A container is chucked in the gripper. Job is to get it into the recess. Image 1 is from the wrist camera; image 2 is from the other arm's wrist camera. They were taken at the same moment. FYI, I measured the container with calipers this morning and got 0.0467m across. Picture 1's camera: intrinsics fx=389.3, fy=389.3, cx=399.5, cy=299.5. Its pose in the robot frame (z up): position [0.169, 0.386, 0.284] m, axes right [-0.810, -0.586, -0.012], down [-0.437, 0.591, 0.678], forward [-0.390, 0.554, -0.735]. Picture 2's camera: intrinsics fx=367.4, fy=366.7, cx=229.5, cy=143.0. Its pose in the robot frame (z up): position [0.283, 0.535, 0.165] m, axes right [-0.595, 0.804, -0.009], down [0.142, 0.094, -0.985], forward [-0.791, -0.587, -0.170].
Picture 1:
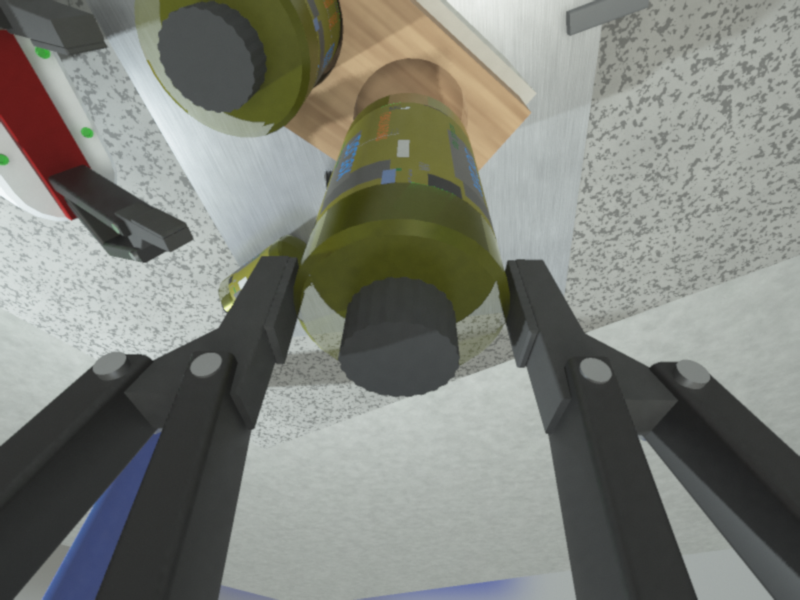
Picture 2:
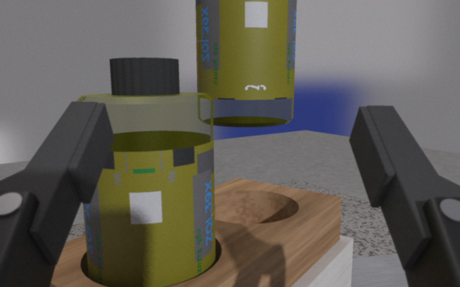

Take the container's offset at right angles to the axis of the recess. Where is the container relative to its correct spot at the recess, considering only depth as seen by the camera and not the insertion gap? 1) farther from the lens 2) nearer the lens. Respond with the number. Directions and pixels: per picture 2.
2
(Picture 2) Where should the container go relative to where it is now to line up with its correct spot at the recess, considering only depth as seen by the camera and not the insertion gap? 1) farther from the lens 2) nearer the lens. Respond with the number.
1
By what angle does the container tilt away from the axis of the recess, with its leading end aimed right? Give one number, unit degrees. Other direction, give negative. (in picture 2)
-0.4
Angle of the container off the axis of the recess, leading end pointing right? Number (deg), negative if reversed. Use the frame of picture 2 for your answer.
-0.4
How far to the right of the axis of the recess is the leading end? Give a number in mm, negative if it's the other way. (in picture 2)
-2
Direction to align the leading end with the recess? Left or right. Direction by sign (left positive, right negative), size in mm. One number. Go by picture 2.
-2
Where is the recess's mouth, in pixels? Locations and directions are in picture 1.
[410, 124]
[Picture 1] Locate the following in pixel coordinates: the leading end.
[406, 160]
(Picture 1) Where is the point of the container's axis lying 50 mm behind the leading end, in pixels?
[403, 238]
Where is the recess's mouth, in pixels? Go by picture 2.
[248, 204]
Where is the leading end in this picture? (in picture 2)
[245, 121]
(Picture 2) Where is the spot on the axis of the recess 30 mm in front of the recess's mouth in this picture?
[248, 148]
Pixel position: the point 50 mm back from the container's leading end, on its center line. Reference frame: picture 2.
[245, 15]
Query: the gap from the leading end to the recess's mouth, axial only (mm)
44 mm
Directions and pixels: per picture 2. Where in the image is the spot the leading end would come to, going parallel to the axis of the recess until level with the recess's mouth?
[245, 205]
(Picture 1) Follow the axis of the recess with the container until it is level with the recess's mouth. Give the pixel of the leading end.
[406, 120]
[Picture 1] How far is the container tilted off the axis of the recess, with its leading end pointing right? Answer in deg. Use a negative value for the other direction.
1.0
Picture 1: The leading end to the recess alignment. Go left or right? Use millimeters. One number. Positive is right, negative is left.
2
